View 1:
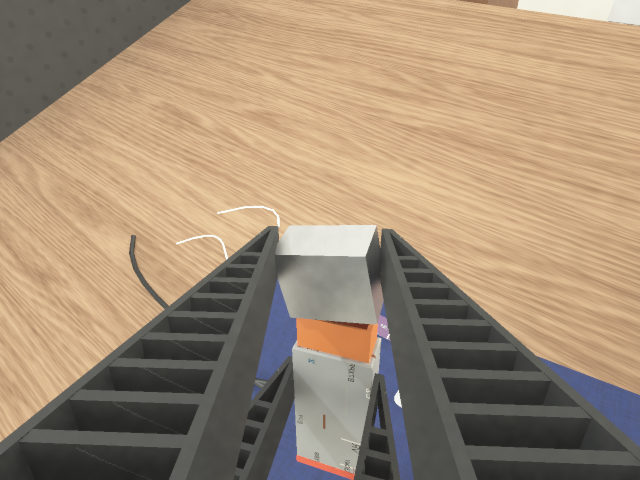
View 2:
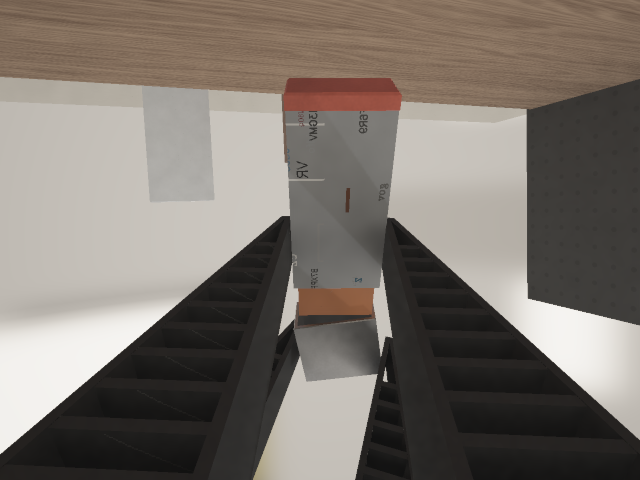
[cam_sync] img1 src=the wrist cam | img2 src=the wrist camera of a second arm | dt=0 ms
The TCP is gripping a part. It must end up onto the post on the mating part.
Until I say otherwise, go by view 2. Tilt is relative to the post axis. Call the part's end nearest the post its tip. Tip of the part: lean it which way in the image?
Right
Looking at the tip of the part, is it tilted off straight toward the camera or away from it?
Away
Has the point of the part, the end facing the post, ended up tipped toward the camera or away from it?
Away from it
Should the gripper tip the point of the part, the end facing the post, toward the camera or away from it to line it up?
Toward the camera
